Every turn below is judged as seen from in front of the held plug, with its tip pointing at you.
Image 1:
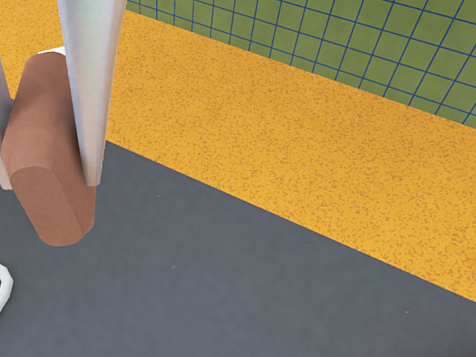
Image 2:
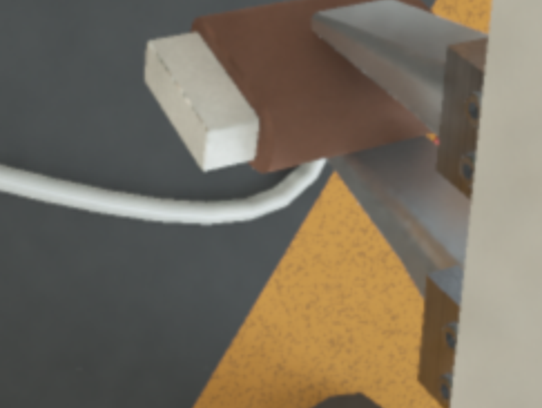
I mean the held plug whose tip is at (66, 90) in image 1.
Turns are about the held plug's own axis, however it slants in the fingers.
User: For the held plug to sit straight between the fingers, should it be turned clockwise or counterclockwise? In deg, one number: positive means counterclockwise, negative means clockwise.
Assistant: 11
